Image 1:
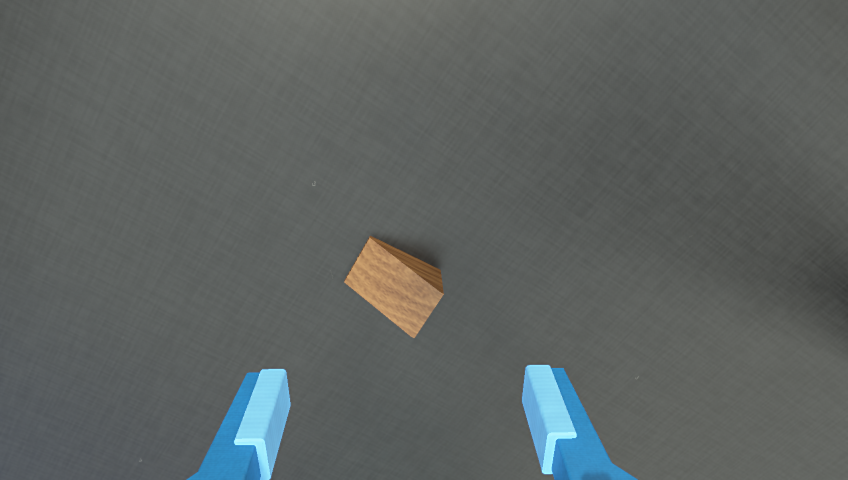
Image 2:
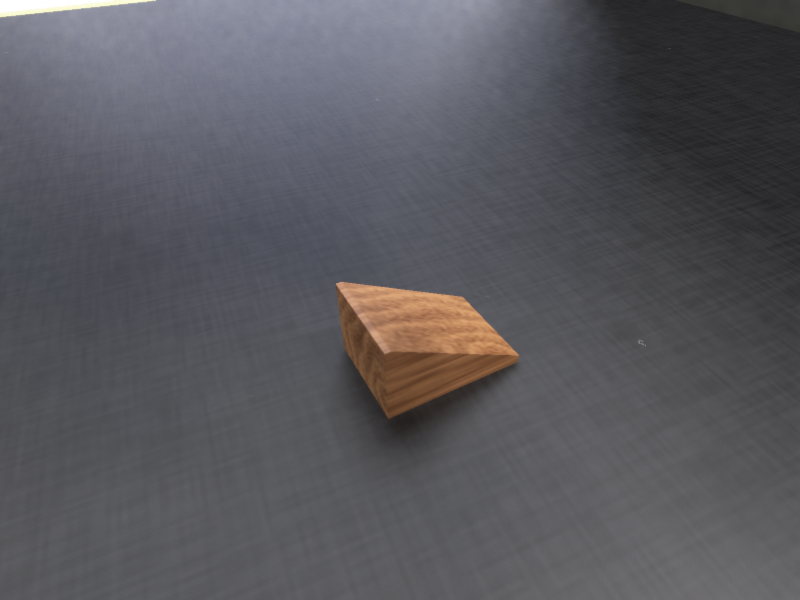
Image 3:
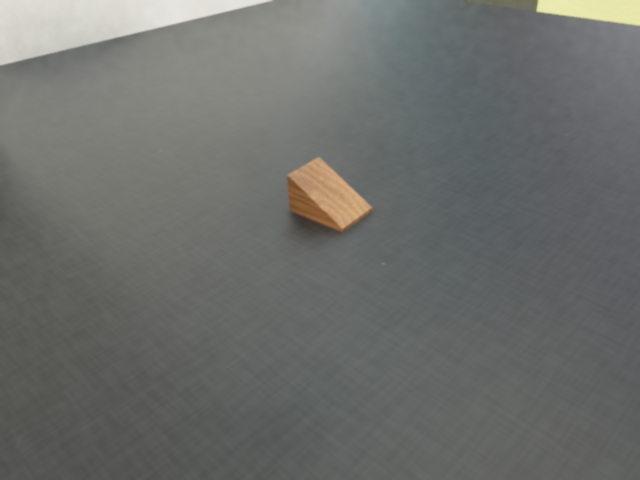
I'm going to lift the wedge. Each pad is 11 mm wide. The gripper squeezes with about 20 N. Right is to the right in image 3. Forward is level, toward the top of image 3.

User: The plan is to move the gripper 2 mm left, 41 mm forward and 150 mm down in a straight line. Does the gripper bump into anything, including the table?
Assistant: No.
